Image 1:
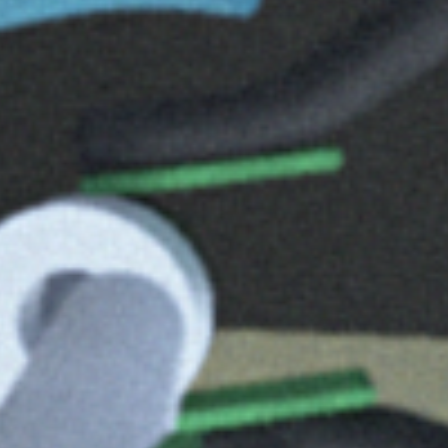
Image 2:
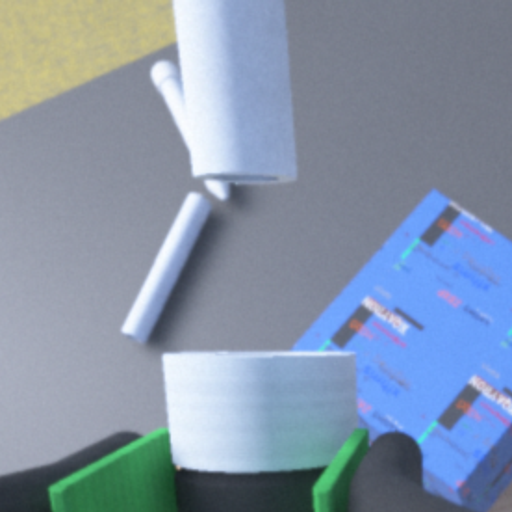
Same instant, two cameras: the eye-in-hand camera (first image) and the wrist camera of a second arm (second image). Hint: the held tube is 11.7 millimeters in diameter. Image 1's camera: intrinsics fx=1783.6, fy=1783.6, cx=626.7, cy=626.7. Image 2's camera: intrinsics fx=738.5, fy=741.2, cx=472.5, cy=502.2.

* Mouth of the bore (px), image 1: (76, 327)
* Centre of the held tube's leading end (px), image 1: (123, 333)
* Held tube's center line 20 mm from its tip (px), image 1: (109, 369)
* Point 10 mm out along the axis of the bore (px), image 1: (59, 343)
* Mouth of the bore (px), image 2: (262, 353)
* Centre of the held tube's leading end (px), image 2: (246, 178)
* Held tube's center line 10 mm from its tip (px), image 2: (237, 82)
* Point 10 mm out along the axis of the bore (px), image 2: (257, 276)
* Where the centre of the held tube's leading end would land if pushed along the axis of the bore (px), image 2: (257, 355)
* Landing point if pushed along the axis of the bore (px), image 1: (152, 302)
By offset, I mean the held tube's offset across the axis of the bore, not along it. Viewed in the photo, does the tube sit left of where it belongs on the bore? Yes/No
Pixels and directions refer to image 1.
No
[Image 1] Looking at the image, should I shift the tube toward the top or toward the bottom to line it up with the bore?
Shift it toward the bottom of the image.
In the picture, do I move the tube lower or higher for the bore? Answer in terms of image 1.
Move it lower in the picture.
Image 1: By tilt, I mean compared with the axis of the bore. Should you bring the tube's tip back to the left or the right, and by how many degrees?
The right, 5°
